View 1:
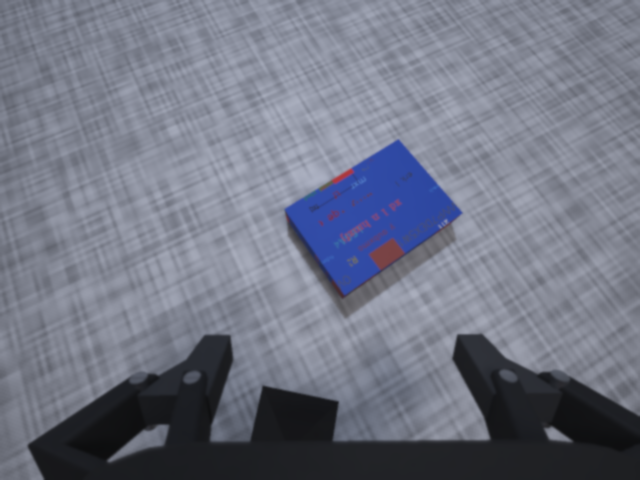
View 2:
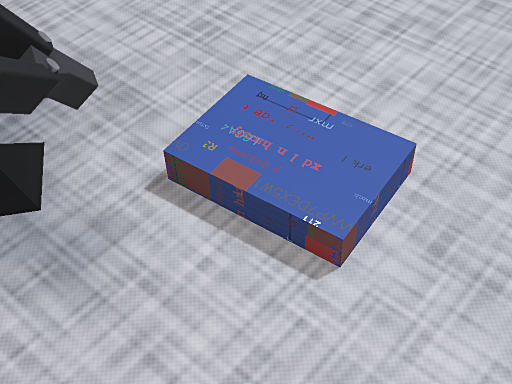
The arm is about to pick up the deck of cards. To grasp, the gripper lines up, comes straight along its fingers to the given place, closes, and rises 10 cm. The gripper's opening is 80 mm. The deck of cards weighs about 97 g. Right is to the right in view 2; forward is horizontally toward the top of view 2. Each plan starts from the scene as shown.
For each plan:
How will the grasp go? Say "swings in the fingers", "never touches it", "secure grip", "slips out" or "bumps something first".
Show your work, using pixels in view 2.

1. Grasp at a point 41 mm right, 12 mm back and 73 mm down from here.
Open fingertips: (162, 121) and (216, 241)
Their height above the table: 18 mm
Way in: clear.
The fingers overlap it by 4 mm from their tips.
They meet a corner or a slope.
That's too steep for friction to hold.
Answer: slips out

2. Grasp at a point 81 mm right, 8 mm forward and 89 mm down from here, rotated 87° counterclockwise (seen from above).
Open fingertips: (194, 186) and (351, 146)
Their height above the table: 2 mm
Way in: a finger hits the deck of cards at (374, 150).
Answer: bumps something first
